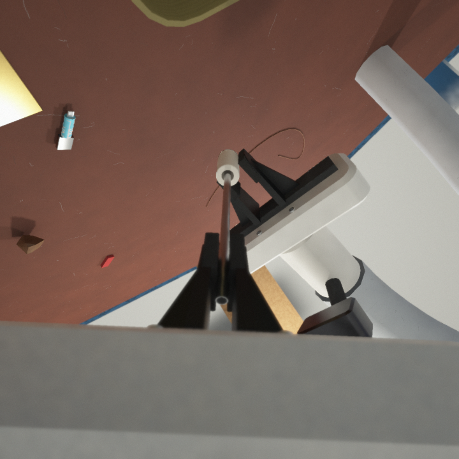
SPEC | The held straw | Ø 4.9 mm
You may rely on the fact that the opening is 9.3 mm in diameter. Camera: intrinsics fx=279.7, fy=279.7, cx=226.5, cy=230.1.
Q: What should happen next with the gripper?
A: It's lined up and straight, so slide it straight in.

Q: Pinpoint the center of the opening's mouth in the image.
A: (227, 175)

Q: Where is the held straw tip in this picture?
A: (227, 176)

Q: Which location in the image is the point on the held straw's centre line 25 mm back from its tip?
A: (226, 192)

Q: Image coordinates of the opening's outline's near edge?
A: (227, 170)

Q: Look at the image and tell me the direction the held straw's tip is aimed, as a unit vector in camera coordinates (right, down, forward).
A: [0.02, -0.58, 0.81]

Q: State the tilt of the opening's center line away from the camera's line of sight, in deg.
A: 25

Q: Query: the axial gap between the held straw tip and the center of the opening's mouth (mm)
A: 1

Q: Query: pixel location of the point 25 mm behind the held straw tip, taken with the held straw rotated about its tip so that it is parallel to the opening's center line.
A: (226, 192)

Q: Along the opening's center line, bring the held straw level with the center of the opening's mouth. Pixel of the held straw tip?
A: (227, 175)

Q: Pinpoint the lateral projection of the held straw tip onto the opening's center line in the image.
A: (227, 176)
